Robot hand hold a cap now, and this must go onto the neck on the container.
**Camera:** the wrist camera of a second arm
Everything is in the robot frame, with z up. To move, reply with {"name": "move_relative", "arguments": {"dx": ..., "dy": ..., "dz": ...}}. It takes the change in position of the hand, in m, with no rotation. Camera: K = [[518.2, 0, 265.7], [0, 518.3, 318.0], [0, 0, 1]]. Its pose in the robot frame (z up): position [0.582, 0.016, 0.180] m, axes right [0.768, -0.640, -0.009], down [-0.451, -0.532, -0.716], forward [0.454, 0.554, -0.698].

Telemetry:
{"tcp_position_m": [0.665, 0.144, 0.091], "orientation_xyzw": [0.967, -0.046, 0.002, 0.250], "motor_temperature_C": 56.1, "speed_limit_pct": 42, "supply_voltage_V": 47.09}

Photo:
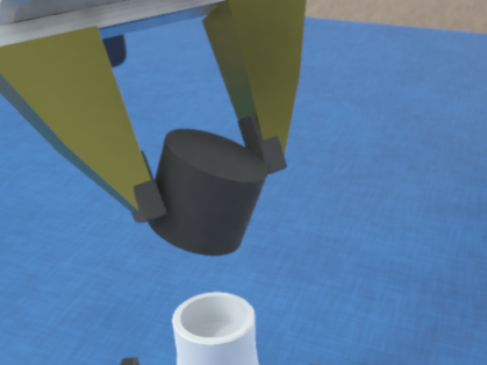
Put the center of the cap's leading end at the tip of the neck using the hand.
{"name": "move_relative", "arguments": {"dx": -0.009, "dy": -0.020, "dz": -0.023}}
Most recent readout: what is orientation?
[0.967, -0.046, 0.002, 0.250]
